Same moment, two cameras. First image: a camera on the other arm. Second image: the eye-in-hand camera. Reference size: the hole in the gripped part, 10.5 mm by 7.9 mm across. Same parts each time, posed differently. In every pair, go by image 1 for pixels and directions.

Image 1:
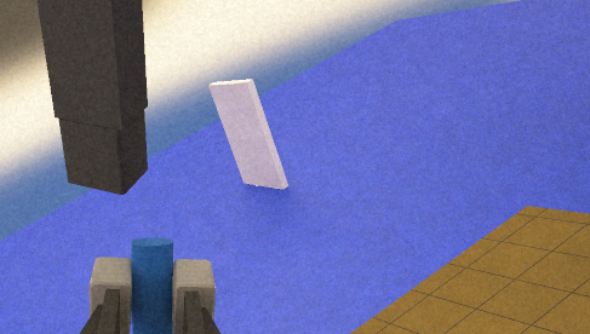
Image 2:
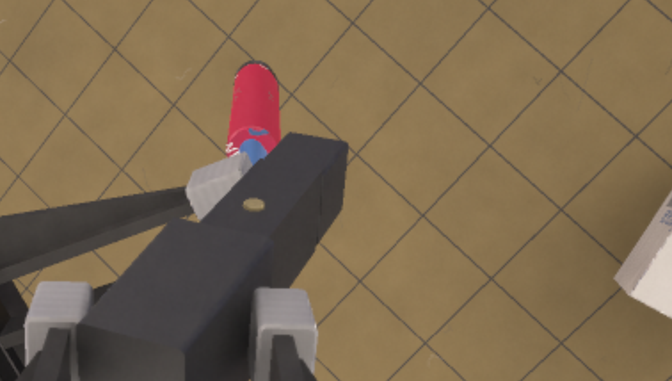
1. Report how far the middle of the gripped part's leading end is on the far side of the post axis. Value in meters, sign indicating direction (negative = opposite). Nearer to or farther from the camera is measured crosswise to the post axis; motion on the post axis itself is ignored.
0.0205
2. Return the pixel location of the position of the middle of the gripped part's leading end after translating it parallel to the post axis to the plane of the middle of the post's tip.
[109, 221]
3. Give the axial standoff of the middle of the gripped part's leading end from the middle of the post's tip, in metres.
0.0118

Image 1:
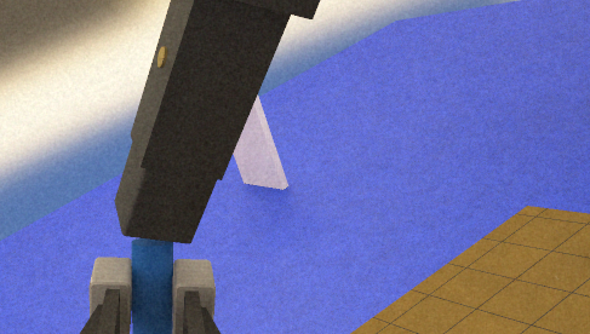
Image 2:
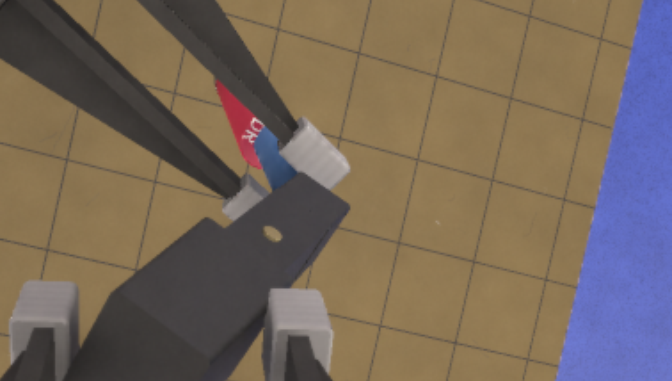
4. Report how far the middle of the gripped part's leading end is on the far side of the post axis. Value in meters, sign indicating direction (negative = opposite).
0.0000
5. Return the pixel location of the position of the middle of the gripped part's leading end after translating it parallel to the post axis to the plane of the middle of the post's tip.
[152, 241]
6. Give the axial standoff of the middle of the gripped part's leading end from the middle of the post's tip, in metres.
0.0046
